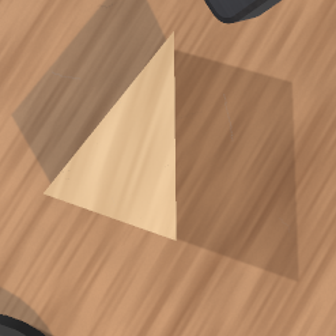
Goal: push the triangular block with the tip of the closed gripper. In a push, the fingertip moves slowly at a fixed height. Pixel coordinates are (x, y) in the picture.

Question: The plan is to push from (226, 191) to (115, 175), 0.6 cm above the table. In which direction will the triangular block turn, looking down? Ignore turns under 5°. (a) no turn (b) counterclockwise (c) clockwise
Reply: c
